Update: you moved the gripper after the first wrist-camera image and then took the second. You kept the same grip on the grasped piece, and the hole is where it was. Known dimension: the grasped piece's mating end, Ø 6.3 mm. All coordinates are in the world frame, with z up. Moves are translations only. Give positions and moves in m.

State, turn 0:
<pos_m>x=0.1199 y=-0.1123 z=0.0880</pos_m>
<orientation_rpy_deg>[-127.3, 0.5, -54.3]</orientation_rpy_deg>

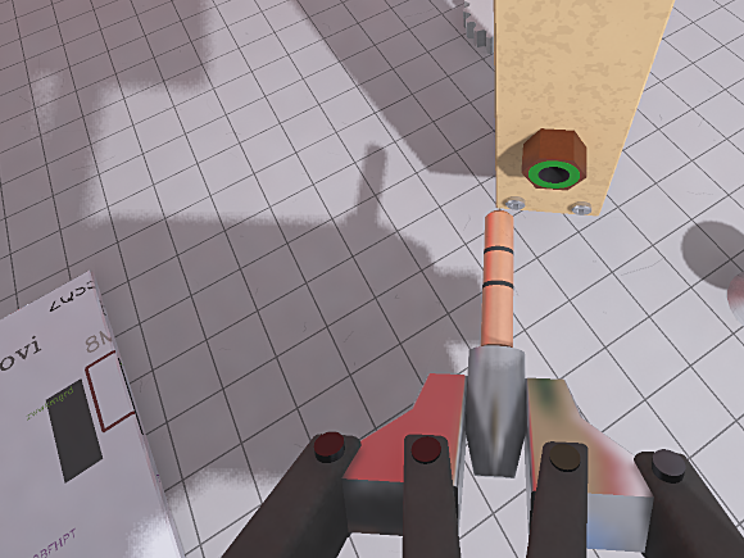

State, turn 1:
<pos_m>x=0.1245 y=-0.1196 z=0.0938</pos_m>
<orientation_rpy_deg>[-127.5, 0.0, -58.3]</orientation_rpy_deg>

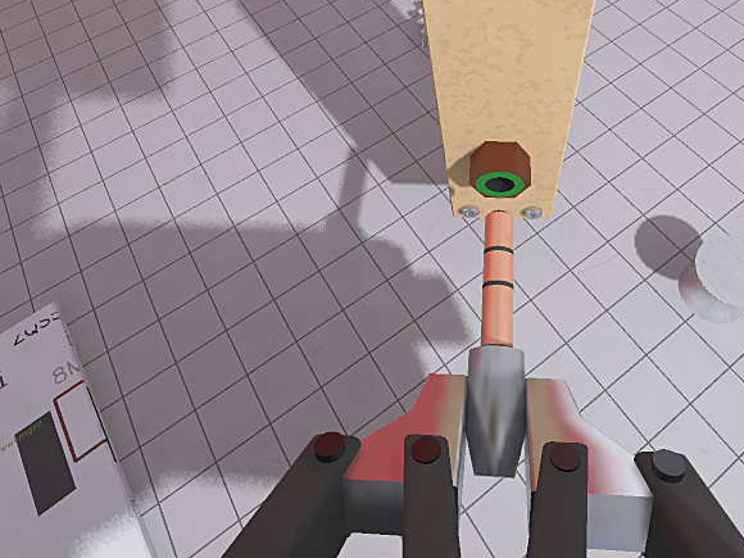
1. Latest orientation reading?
[-127.5, 0.0, -58.3]
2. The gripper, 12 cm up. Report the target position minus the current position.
x=0.0000 y=0.0000 z=0.1200
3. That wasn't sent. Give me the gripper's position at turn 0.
x=0.1199 y=-0.1123 z=0.0880
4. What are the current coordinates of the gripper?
x=0.1245 y=-0.1196 z=0.0938
